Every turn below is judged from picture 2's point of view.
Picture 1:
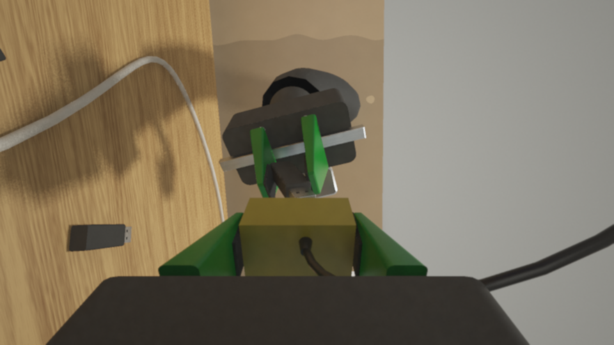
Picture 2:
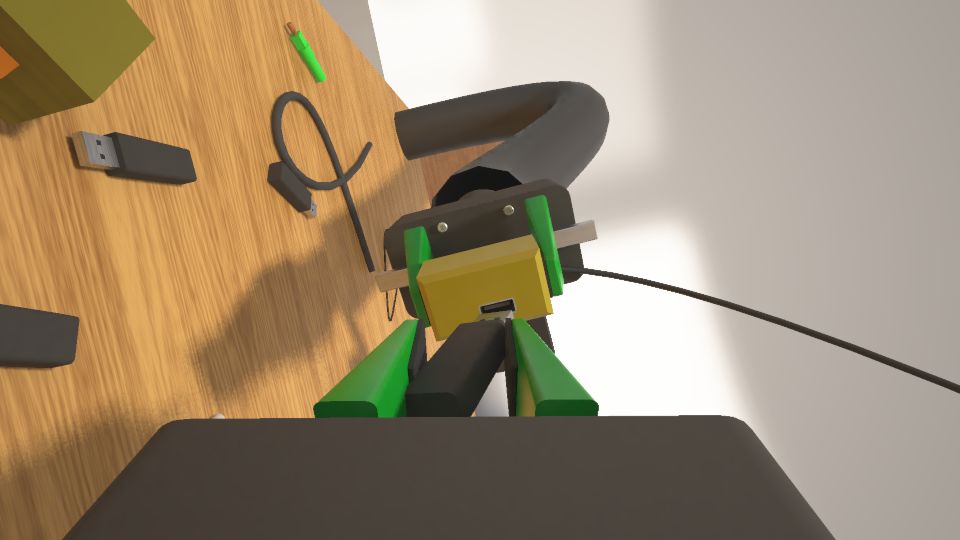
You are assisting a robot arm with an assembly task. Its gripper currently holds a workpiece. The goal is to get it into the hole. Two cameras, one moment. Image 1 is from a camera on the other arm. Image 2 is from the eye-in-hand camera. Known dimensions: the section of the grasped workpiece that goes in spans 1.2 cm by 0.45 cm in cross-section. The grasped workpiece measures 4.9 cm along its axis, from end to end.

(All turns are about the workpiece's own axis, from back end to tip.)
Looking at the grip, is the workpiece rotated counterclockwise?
Yes
